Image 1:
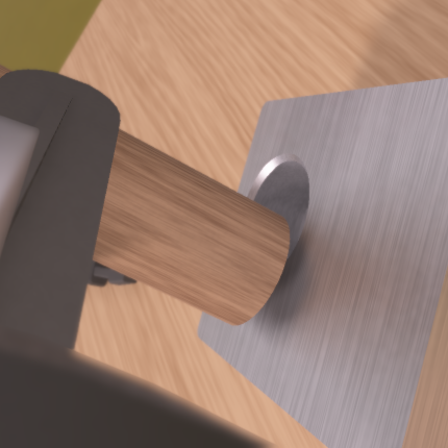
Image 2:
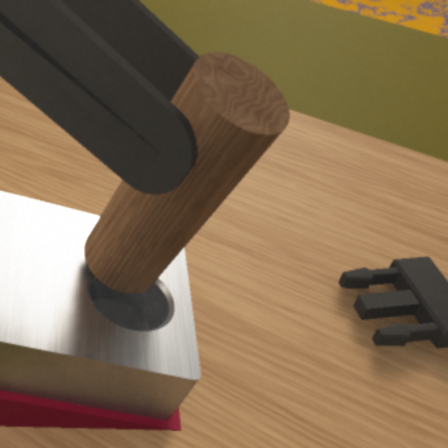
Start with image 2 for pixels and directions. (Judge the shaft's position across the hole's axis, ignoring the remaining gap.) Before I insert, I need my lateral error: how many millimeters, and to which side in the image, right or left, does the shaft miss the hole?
7.7 mm, left

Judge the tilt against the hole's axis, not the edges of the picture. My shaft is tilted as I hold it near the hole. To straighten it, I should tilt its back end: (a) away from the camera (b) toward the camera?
a

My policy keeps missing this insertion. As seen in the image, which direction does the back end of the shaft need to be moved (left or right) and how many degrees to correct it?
Left, 8 degrees

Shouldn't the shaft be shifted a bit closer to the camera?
Yes
